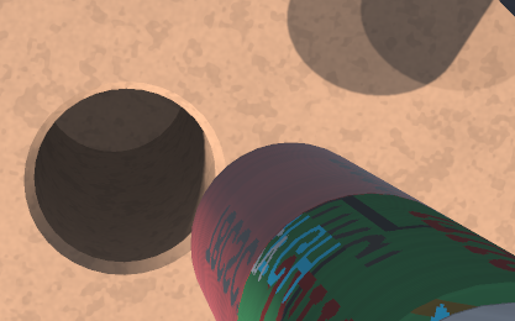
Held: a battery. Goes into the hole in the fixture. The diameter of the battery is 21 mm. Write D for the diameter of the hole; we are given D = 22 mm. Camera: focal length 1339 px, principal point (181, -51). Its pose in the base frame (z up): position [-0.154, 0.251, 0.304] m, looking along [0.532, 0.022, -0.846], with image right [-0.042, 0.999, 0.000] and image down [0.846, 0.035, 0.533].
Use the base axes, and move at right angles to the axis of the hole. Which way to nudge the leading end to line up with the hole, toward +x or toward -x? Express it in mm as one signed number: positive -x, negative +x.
-1
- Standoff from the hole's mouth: 22 mm
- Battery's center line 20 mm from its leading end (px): (327, 282)
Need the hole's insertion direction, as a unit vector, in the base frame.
[0.38, -0.06, -0.92]
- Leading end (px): (289, 242)
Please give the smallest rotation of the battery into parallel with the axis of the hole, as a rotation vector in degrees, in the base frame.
[0, 12, -1]
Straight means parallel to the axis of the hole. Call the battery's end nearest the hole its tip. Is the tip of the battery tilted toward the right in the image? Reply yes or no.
no
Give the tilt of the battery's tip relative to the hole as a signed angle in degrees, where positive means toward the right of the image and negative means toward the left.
-3°
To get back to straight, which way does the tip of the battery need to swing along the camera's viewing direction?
Toward the camera
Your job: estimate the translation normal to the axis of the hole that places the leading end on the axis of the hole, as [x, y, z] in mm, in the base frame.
[0.6, -16.3, 1.4]
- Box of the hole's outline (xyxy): [34, 91, 216, 265]
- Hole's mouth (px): (125, 179)
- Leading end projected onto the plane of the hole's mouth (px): (260, 172)
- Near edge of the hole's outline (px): (102, 94)
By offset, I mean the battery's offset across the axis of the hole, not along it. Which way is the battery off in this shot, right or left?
It's off to the right.
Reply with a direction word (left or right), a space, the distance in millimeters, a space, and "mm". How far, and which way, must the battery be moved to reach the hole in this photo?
left 16 mm
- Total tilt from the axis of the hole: 12°
